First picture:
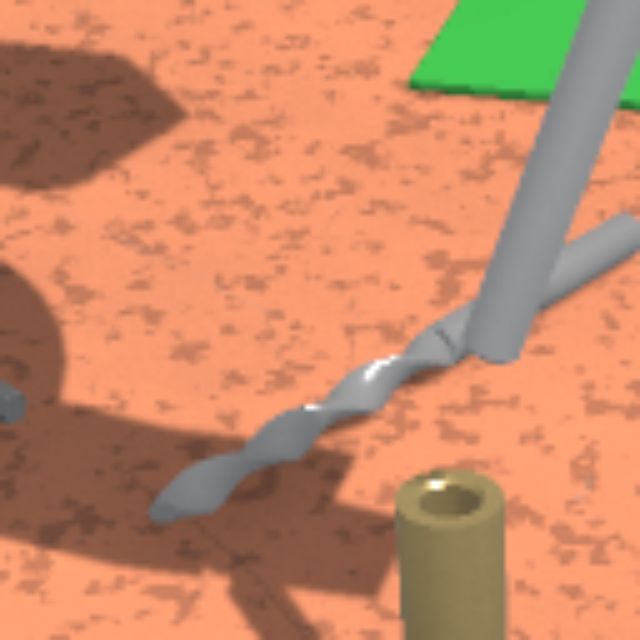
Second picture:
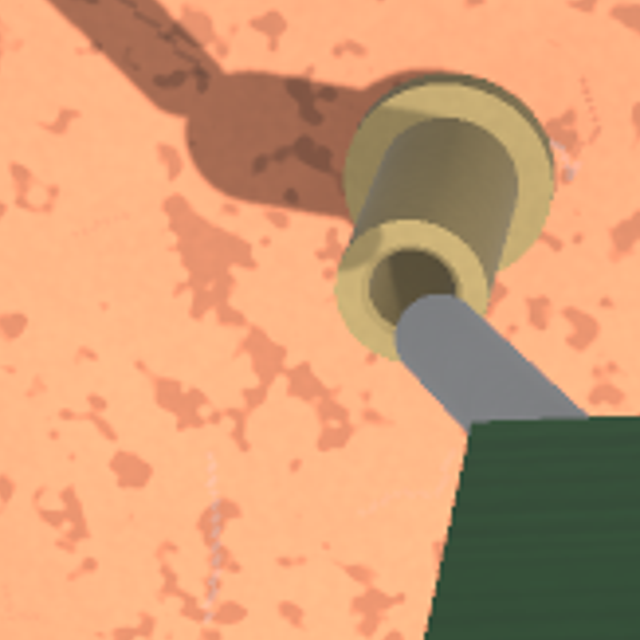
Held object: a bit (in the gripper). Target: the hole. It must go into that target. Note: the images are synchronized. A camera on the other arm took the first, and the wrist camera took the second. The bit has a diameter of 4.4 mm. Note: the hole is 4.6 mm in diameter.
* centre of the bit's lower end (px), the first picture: [488, 351]
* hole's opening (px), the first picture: [449, 497]
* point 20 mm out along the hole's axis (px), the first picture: [439, 247]
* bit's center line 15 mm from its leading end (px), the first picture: [561, 160]
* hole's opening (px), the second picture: [411, 292]
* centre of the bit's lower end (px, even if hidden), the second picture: [436, 335]
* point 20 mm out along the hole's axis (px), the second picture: [360, 440]
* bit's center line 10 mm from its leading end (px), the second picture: [482, 381]
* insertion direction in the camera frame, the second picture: [0.01, -0.39, 0.92]
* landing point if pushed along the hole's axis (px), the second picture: [460, 256]
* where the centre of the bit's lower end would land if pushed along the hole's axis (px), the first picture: [492, 488]
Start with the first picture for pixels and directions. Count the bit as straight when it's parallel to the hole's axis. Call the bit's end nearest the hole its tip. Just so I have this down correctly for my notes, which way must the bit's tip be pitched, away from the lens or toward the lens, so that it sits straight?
Away
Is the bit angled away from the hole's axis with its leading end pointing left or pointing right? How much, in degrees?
left, 21°
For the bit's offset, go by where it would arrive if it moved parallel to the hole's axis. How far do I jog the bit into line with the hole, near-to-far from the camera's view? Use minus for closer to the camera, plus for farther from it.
-1.1 mm
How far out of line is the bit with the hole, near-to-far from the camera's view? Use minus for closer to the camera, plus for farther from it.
+1.1 mm
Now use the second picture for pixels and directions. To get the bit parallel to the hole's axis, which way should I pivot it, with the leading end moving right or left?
right
